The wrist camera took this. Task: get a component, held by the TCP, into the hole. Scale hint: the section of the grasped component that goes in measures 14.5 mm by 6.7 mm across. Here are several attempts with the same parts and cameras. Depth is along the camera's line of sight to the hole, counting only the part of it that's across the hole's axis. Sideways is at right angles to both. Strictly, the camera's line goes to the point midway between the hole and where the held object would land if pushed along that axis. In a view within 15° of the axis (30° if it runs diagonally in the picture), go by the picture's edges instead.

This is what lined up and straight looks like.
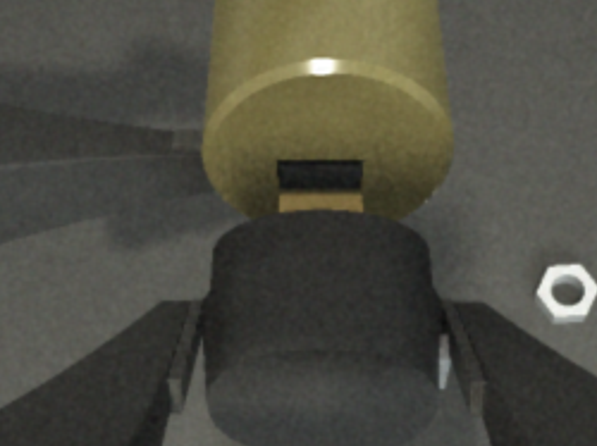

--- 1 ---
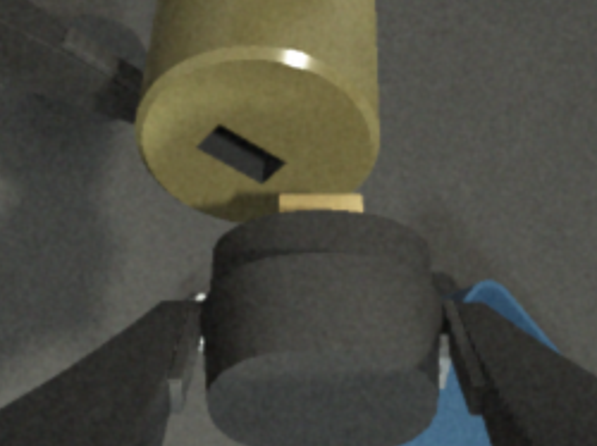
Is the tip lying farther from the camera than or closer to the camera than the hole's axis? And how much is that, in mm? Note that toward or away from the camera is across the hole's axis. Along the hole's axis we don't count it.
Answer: Closer, 0.9 mm
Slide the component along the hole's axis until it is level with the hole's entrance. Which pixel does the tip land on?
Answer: [321, 155]

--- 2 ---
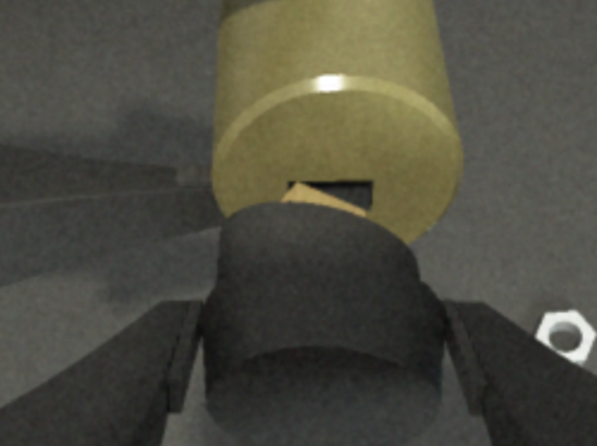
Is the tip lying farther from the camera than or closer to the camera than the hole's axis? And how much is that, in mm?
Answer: Closer, 1.9 mm
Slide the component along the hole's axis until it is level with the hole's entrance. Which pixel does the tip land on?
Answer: [319, 189]

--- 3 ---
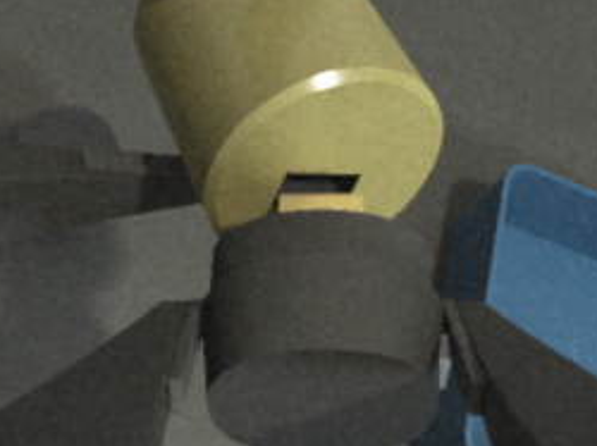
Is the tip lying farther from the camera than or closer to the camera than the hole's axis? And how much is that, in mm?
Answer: Farther, 1.4 mm
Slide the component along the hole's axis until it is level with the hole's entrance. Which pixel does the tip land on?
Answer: [314, 195]

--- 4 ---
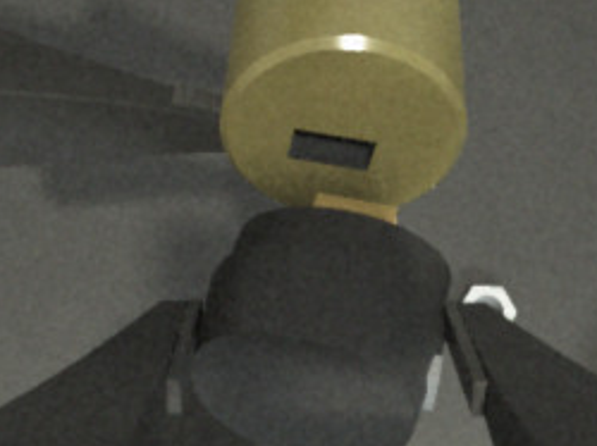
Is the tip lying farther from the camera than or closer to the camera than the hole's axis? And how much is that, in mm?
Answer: Farther, 1.1 mm
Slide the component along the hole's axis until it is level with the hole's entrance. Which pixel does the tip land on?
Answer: [358, 155]

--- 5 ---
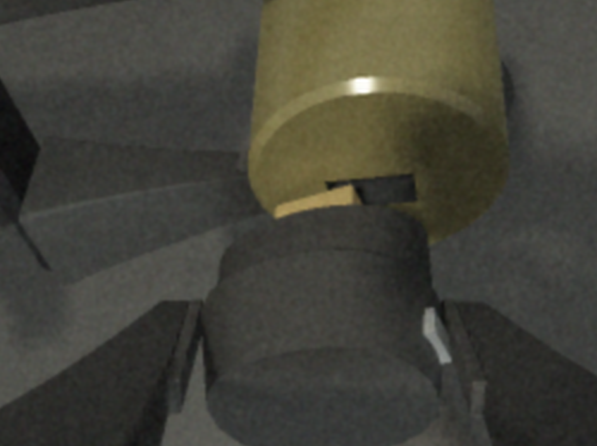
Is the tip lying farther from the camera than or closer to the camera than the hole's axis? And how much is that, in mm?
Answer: Farther, 1.8 mm
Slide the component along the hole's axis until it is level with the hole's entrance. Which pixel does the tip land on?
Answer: [320, 198]

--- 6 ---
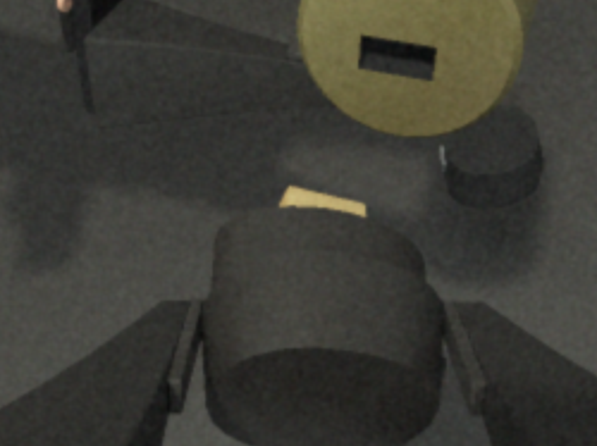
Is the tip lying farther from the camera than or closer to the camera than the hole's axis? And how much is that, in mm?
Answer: Farther, 7.4 mm
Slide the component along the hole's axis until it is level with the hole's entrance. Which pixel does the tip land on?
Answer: [376, 83]
